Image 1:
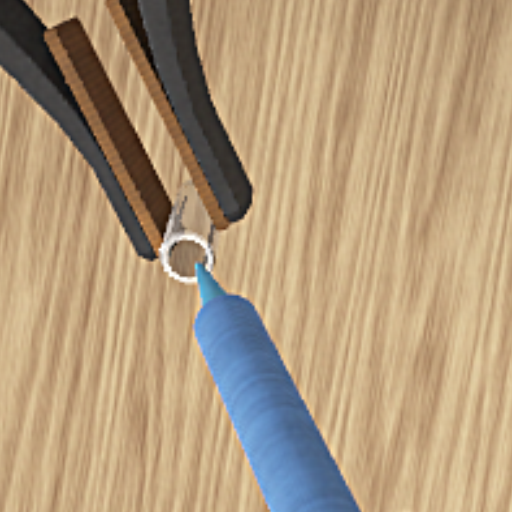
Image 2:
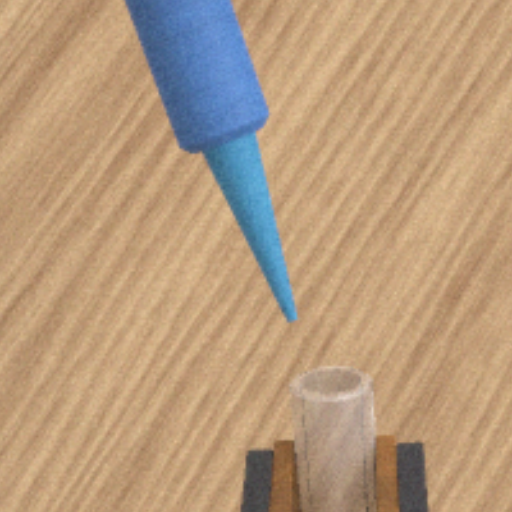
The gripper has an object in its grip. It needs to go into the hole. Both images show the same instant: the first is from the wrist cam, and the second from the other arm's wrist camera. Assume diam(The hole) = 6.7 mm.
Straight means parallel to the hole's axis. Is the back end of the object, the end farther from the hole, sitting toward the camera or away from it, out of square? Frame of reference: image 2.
Away from it

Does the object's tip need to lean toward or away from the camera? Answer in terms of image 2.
It needs to lean away from the camera.
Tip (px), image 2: [292, 320]
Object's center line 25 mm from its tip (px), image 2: [208, 86]
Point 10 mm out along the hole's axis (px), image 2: [324, 294]
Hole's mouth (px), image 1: [187, 258]
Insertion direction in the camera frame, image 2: [0.08, 0.86, 0.50]
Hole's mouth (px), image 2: [330, 381]

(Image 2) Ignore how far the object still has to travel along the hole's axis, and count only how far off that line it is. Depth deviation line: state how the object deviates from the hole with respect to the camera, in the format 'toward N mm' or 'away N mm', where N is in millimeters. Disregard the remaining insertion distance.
toward 1 mm

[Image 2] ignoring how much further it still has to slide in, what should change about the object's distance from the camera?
make it farther
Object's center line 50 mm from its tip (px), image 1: [276, 429]
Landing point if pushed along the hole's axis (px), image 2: [297, 386]
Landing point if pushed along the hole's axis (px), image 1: [203, 244]

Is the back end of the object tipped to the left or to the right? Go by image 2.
left

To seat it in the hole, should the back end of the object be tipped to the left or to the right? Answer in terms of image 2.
right
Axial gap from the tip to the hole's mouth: 8 mm
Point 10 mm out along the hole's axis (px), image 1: [180, 286]
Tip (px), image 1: [198, 265]
